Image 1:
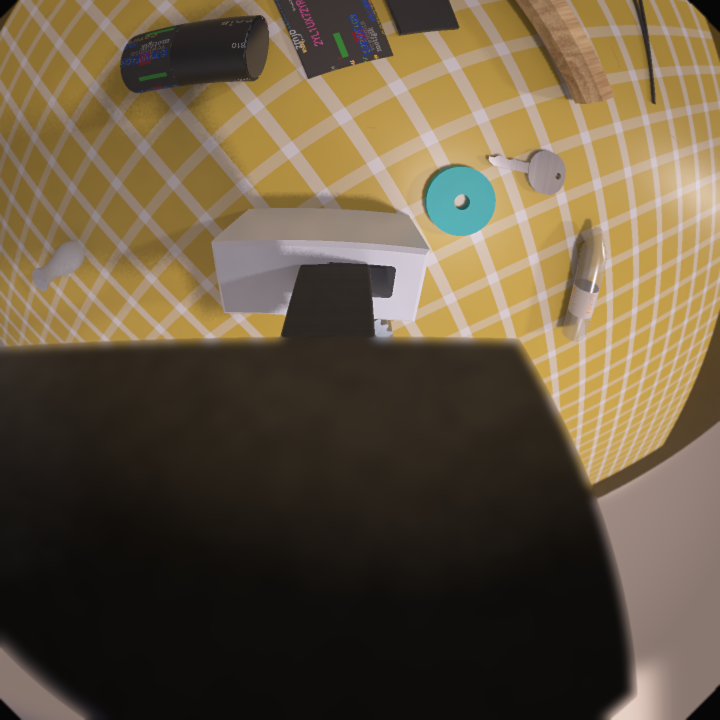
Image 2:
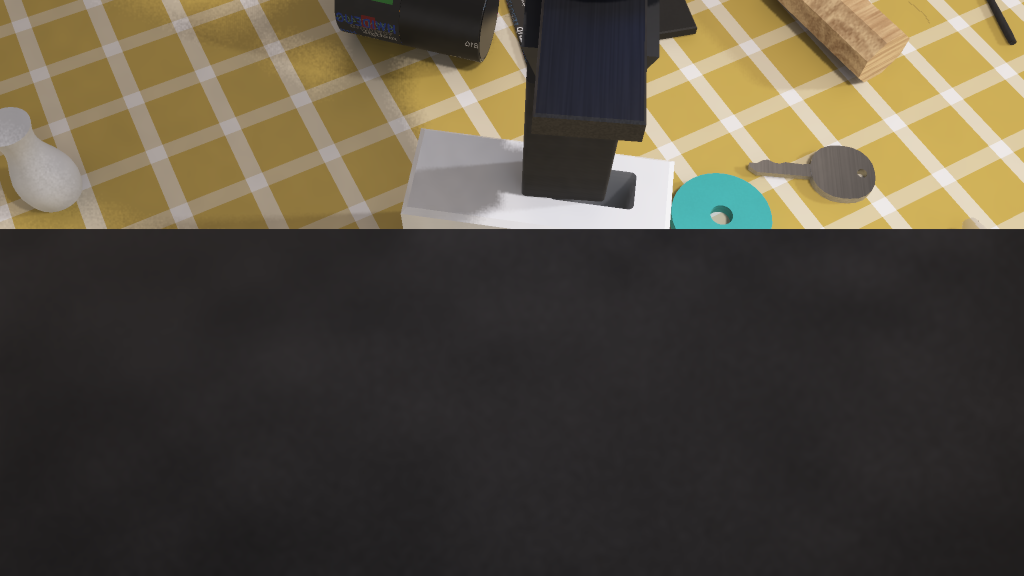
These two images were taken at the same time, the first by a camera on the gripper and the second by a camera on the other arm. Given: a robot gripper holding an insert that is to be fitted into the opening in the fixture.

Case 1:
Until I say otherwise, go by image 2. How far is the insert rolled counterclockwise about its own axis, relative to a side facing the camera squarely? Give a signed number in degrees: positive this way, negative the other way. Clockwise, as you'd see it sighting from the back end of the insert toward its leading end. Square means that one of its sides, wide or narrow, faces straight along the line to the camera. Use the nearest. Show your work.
Across its leading end, its midline runs from (522, 176) to (605, 182)
Square to the camera, that would run from (522, 174) to (605, 185)
So it's rolled about 4° counterclockwise
Answer: 4

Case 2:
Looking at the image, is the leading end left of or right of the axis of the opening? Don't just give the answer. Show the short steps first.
Leading end at (564, 179), opening at (593, 185)
Gap along the axis ≈ 0.8 mm
Pushed straight in, it lands at (563, 181)
Its miss has a component of 29.6 px left
Scale that way ≈ 3.13 px/mm
Offset = 29.6 / 3.13 = 9.5 mm
Answer: left

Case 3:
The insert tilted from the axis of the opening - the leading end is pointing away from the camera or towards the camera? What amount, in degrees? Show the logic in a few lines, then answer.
Leading end at (564, 179)
20 mm back along its center line: (568, 147)
If it were straight, that would be at (569, 142)
The difference has a component of 4.8 px towards the camera
At about 2.72 px/mm, that's 4.8 / 2.72 = 1.8 mm
Its back end leans asin(1.8 / 20) = 5° that way, so its leading end points away from the camera
Answer: away, 5°

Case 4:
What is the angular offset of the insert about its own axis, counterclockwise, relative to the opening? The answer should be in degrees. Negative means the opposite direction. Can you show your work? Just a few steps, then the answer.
Across its leading end, its midline runs from (522, 176) to (605, 182)
Matched to the opening, that would run from (522, 174) to (605, 185)
So it's rolled about 4° counterclockwise
Answer: 4
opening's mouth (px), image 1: (359, 280)
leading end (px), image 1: (335, 279)
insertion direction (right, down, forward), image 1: [0.00, -0.67, 0.75]
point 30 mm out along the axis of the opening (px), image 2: (604, 127)
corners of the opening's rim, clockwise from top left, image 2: (553, 162), (636, 173), (633, 210), (548, 198)
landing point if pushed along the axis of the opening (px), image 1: (335, 278)

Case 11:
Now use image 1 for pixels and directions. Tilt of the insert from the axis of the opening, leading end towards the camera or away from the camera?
towards

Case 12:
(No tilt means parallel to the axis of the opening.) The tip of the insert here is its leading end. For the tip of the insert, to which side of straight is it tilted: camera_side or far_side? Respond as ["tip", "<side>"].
["tip", "camera_side"]
